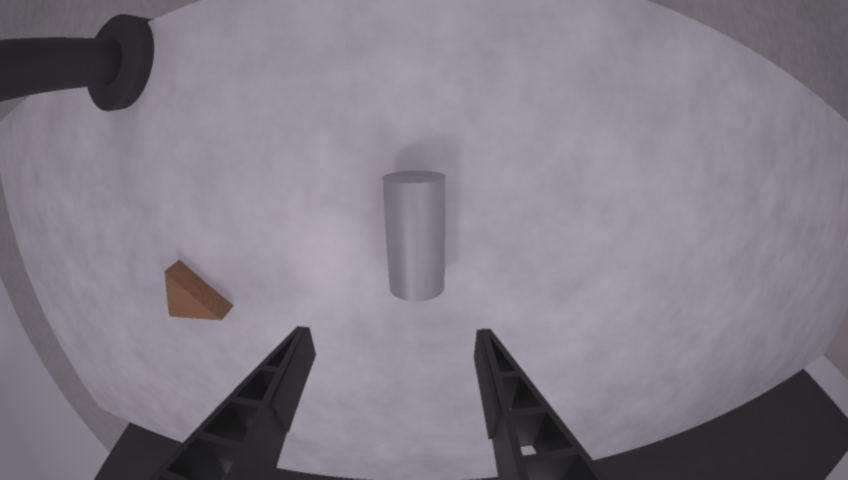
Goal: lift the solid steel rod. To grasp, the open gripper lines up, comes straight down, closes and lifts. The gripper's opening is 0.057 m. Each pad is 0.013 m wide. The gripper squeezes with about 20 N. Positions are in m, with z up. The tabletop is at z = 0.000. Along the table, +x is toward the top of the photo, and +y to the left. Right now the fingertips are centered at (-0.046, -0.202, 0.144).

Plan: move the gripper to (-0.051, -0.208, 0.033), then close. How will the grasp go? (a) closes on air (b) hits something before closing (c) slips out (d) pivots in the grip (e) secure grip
c

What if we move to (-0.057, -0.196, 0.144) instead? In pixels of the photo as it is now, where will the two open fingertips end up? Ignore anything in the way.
(304, 363) and (455, 367)

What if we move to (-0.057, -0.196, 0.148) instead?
(299, 369) and (455, 374)

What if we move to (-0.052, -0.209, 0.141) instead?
(334, 350) and (489, 350)

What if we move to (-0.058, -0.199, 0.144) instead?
(312, 364) and (464, 368)

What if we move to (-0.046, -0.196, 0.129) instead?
(307, 317) and (452, 319)

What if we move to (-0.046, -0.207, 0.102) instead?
(348, 283) and (472, 283)

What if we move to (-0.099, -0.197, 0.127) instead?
(333, 399) and (449, 402)

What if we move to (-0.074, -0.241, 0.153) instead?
(422, 414) and (565, 403)
